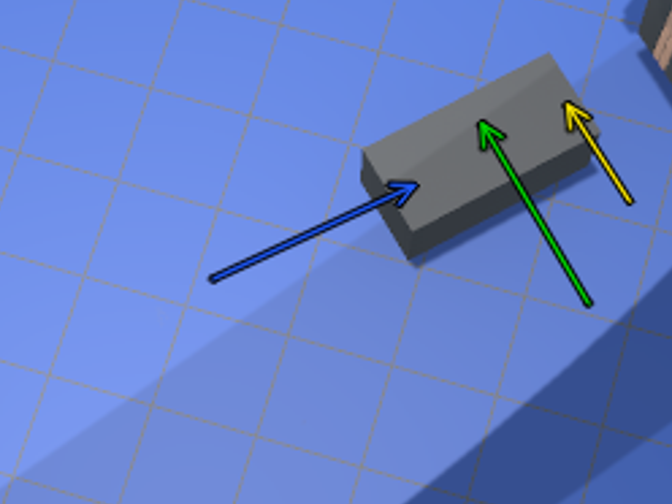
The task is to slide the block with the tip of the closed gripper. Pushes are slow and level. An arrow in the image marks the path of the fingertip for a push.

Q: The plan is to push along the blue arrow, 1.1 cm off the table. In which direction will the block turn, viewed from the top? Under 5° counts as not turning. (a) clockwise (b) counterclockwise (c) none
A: c
